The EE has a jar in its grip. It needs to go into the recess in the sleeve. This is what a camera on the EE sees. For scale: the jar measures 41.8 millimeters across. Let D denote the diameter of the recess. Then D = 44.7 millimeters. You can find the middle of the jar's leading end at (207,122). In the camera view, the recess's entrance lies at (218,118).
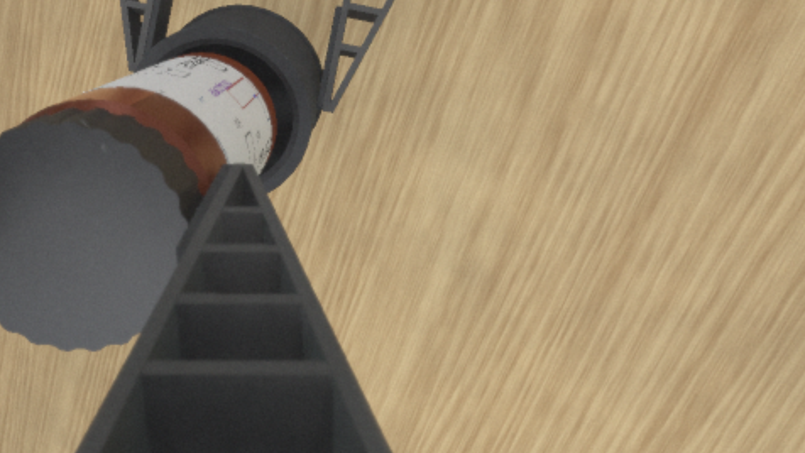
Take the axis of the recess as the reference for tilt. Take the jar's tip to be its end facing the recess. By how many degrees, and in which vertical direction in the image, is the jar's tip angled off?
4° down

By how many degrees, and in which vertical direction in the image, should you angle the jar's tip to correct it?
4° up

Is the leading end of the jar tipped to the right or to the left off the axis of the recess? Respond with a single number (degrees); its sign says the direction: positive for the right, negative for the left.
1

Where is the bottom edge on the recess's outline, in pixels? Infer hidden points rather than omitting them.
(223,187)

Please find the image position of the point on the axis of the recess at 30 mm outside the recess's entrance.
(194,148)

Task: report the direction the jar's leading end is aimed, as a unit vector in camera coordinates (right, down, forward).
[0.01, -0.24, 0.97]

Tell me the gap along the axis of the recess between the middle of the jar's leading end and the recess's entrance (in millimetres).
3.9

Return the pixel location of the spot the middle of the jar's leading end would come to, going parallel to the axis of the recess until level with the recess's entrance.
(210,119)

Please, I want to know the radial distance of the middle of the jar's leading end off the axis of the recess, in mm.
2.6

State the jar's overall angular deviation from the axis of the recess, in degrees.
4
